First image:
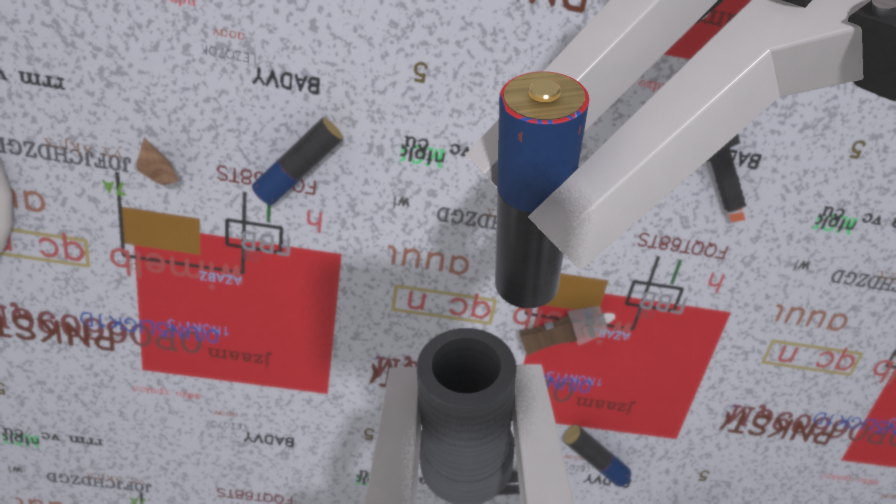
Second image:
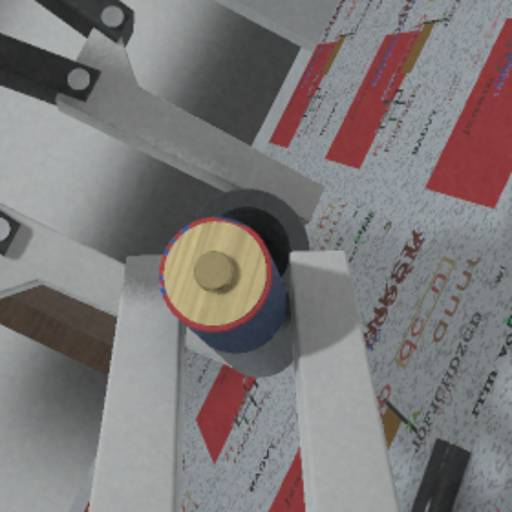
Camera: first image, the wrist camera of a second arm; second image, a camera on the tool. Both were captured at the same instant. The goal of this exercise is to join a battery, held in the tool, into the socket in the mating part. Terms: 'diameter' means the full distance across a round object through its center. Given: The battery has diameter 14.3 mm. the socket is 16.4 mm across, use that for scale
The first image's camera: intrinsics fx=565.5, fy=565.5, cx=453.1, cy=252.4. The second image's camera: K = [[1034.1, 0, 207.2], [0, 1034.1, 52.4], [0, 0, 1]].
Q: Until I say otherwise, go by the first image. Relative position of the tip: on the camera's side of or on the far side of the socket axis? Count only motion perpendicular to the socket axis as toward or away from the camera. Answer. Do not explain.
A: far side
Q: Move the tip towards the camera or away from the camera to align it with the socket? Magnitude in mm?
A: 10.0 mm towards
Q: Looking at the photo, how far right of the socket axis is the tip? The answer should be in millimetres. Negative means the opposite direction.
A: 13.0
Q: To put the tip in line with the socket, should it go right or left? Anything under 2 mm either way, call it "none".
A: left
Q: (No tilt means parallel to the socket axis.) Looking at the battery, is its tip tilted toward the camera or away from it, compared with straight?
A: away
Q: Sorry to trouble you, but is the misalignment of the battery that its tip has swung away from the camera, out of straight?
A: Yes
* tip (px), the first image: (526, 283)
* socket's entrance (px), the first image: (466, 364)
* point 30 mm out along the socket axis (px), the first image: (466, 270)
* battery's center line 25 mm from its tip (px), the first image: (533, 205)
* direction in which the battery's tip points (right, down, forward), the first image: [0.04, 0.65, 0.76]
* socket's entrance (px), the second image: (247, 250)
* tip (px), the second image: (260, 333)
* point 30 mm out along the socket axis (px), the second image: (248, 225)
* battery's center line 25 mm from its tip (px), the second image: (240, 307)
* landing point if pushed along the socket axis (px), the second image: (258, 339)
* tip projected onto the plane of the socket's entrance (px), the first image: (521, 335)
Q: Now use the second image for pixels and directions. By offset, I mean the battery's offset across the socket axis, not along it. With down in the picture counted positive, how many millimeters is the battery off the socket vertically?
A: 16.2 mm
